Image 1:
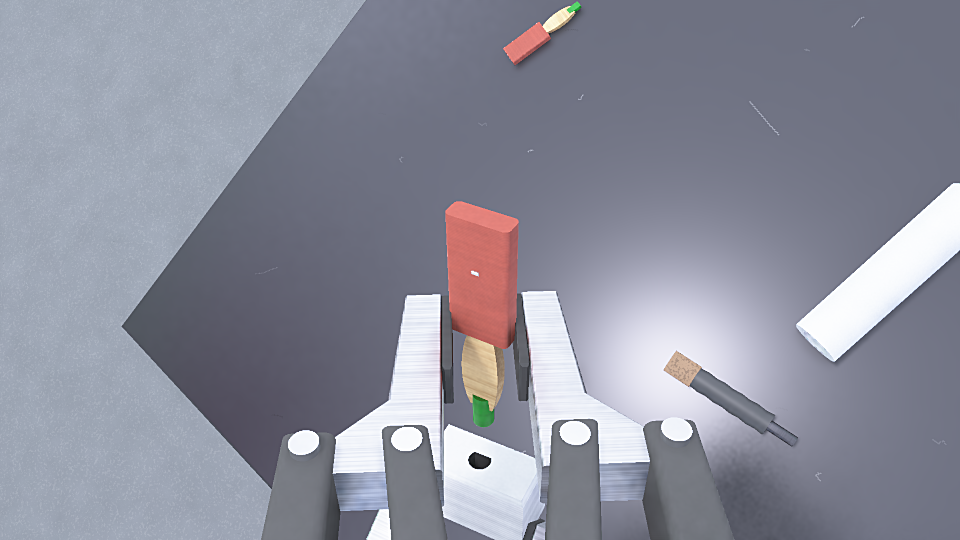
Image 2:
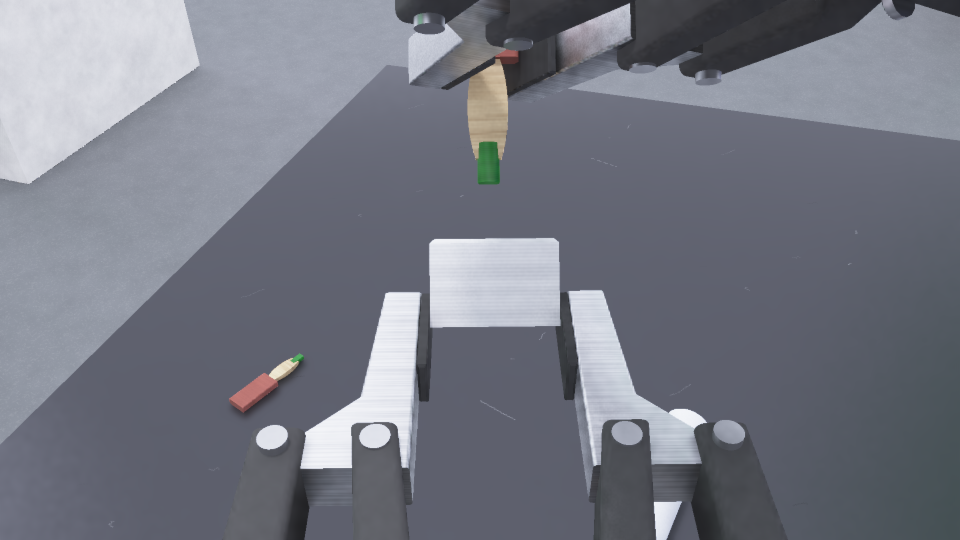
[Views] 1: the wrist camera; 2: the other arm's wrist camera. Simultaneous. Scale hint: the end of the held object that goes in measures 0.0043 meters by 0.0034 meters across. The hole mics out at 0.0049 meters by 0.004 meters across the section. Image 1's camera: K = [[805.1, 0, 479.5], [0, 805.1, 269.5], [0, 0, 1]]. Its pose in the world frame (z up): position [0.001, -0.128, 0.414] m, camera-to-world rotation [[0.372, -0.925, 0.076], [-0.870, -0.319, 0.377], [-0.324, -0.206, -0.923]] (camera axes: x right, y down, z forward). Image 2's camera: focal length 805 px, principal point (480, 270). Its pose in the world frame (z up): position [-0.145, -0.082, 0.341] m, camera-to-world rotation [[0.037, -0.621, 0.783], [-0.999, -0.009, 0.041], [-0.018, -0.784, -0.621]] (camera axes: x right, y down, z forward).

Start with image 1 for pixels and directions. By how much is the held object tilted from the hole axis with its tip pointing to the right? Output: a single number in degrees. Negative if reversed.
0
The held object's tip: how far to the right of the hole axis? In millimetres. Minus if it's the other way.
0.9
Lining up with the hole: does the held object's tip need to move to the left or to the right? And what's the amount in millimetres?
0.9 mm left
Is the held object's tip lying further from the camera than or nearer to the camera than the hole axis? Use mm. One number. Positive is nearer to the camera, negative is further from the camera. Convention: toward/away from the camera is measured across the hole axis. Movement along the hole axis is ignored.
-1.1
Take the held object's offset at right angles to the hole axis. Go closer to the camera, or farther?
Closer.
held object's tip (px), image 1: (483, 419)
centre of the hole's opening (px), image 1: (479, 460)
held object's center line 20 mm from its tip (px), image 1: (482, 347)
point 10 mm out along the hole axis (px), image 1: (479, 428)
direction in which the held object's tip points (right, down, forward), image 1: [0.01, 0.78, 0.62]
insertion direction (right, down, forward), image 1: [0.01, 0.78, 0.62]
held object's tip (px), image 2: (488, 183)
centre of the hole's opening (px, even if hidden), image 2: (488, 241)
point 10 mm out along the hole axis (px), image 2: (487, 189)
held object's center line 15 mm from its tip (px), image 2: (487, 106)
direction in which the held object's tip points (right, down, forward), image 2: [0.01, 1.00, -0.07]
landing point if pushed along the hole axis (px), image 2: (489, 242)
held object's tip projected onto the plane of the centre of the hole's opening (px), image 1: (483, 455)
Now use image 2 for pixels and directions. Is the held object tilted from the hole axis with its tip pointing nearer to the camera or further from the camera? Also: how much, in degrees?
0°
